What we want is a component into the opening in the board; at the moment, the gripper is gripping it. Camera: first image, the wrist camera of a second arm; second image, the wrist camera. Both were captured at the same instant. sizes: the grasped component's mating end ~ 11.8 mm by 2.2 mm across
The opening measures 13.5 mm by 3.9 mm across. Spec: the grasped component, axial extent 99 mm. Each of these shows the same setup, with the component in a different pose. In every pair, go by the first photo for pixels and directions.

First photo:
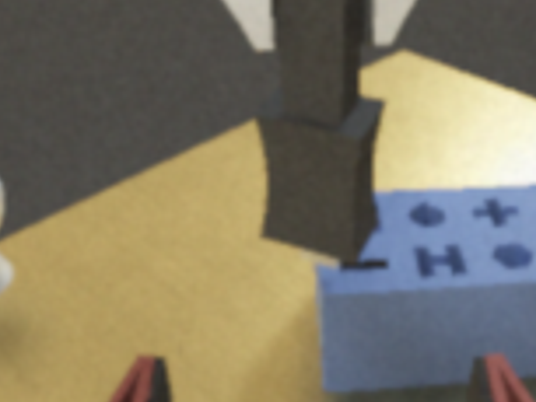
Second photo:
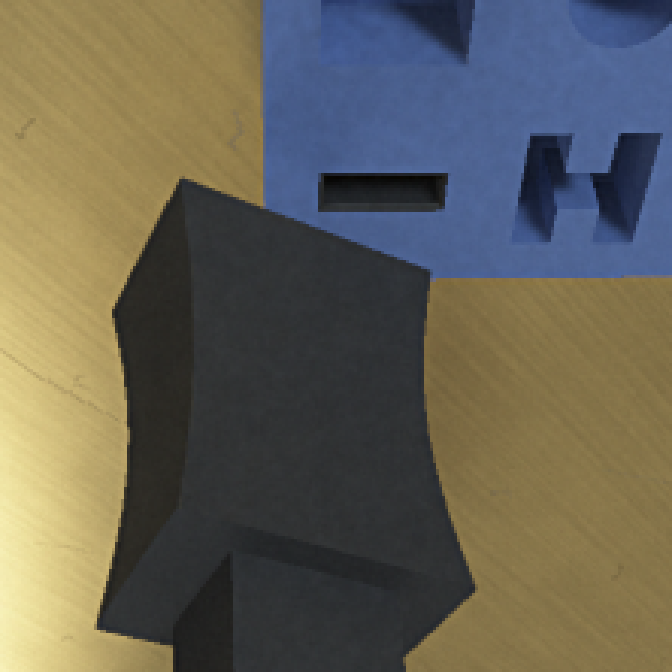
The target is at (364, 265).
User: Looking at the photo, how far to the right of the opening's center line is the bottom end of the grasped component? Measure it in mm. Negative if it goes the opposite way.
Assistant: -13.3
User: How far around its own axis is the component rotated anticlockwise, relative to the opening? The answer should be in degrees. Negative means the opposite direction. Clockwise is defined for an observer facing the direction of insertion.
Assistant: -26
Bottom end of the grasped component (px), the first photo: (319, 261)

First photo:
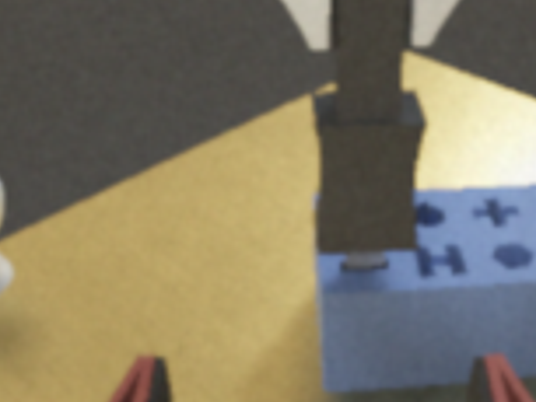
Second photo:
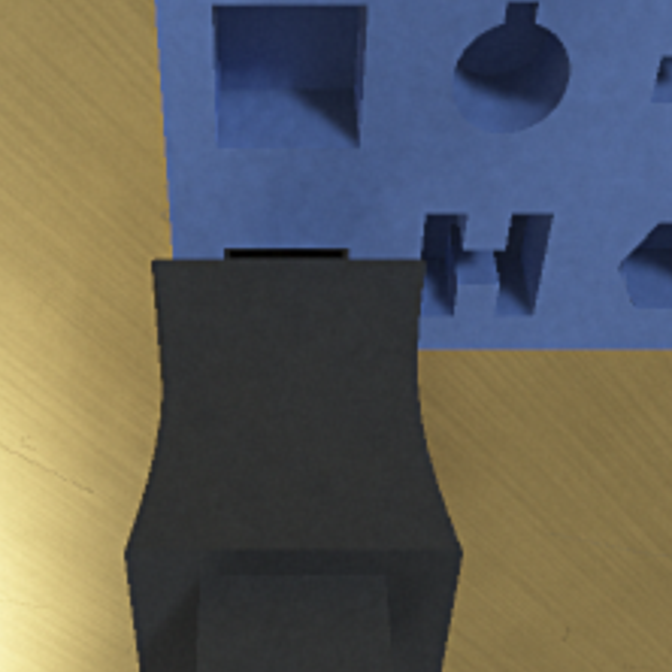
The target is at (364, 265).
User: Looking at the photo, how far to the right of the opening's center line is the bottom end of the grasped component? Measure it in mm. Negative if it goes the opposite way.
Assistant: 0.0
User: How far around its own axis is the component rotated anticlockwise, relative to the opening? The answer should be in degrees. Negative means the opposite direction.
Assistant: 0
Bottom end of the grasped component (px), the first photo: (364, 264)
